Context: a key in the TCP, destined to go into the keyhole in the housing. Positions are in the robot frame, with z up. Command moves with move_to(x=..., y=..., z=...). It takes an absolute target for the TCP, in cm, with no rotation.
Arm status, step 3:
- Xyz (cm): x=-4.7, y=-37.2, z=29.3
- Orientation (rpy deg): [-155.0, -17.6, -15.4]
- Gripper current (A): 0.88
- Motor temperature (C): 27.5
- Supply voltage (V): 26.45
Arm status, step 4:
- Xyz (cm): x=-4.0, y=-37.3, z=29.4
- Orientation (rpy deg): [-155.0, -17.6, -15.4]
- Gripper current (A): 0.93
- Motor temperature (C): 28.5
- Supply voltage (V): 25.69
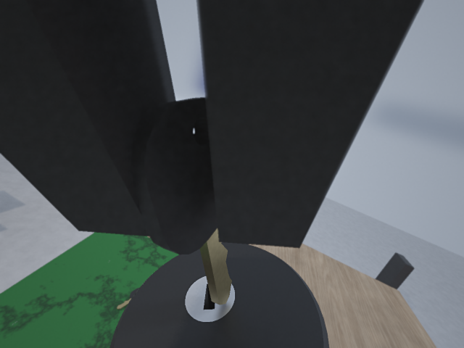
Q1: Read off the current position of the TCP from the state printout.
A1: x=-4.0, y=-37.3, z=29.4
